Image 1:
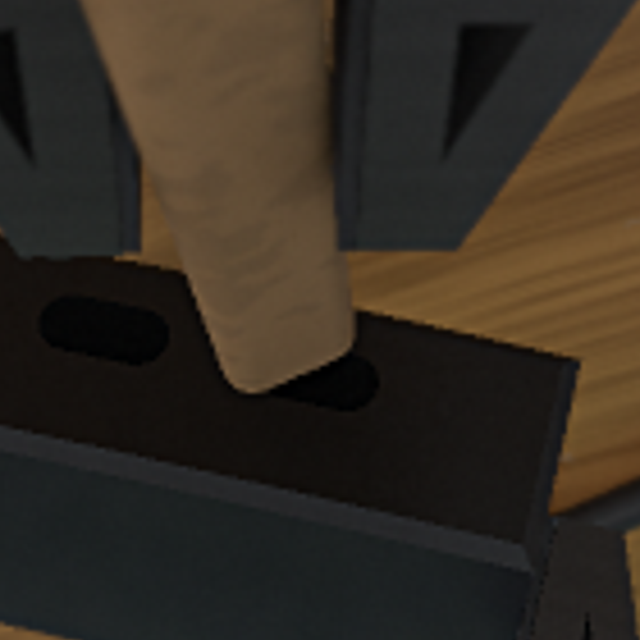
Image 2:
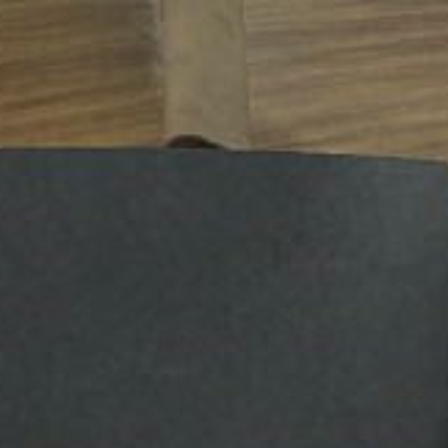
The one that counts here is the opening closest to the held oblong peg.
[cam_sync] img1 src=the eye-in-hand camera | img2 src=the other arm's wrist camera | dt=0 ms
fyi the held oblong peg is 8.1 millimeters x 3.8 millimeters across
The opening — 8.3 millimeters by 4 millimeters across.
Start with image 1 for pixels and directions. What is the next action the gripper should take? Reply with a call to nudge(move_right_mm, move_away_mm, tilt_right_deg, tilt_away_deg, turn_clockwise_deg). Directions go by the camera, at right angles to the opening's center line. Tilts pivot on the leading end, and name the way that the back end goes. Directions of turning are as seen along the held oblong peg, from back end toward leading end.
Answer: nudge(1.4, 1.0, 3, 13, 38)
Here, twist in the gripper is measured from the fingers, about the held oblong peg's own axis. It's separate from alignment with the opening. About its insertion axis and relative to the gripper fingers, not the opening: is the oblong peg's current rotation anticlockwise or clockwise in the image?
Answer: anticlockwise
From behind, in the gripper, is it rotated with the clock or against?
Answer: against
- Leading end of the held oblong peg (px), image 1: (288, 346)
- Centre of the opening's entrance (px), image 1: (311, 374)
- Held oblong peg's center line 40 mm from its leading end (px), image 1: (230, 99)
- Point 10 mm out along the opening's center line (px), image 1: (311, 295)
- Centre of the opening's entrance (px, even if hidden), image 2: (224, 220)
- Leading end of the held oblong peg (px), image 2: (208, 158)
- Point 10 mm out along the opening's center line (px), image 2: (217, 134)
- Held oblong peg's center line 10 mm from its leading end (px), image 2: (205, 61)
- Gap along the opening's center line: 0.57 cm
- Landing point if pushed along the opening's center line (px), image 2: (212, 208)
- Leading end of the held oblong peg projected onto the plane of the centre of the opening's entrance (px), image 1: (289, 389)
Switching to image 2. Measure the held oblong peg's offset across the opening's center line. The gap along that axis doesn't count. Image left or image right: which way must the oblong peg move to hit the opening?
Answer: Image right
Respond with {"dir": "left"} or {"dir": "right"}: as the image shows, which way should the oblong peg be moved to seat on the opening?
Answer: {"dir": "right"}
